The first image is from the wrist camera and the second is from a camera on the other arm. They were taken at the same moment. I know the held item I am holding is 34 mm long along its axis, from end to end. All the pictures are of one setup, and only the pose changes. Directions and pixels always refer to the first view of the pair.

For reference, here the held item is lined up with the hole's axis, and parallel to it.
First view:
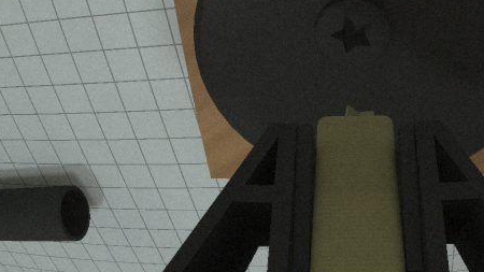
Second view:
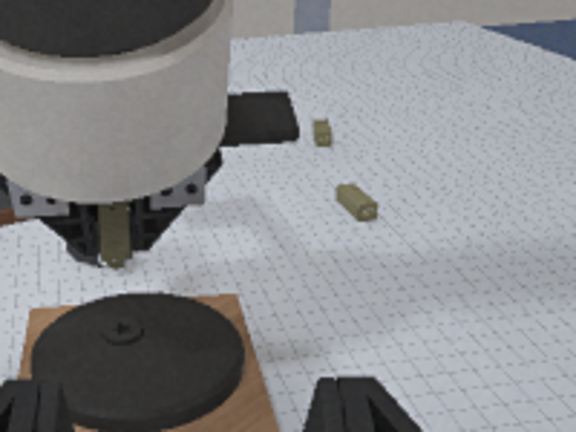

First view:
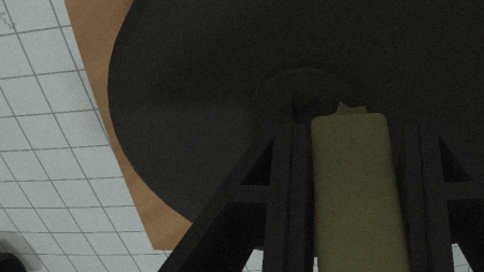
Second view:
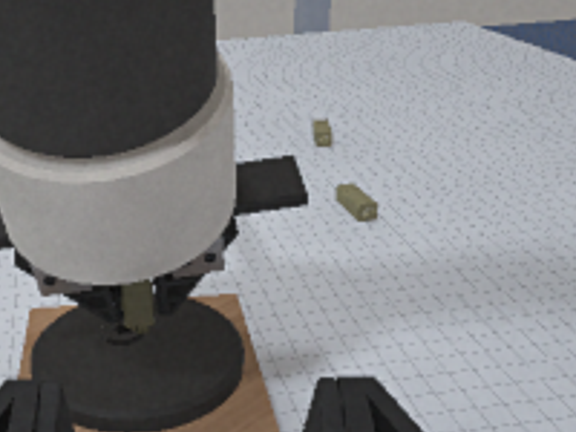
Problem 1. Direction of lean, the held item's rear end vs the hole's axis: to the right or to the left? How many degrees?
left, 1 degree
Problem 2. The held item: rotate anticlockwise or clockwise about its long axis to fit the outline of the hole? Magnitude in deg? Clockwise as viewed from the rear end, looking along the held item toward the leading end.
0 degrees
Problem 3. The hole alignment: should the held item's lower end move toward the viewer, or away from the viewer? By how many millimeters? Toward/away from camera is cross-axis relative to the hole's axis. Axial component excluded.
toward, 2 mm
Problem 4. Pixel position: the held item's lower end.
(346, 116)
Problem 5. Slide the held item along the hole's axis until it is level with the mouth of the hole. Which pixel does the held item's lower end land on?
(346, 115)

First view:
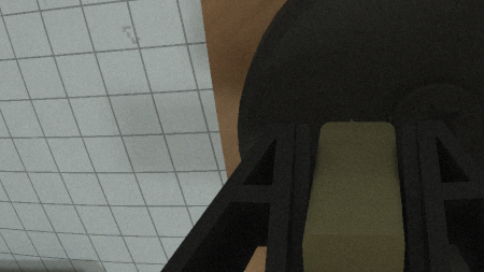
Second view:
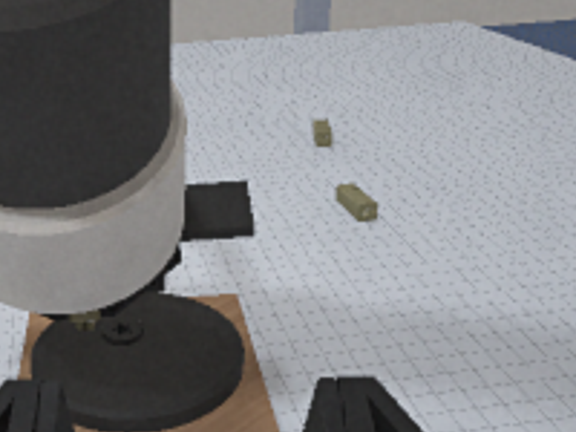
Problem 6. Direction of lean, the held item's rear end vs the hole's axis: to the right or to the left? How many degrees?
0 degrees
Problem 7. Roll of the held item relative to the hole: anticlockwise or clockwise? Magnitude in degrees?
0 degrees
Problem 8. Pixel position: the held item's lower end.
(358, 137)
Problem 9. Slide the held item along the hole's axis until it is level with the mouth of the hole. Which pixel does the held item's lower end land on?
(358, 131)
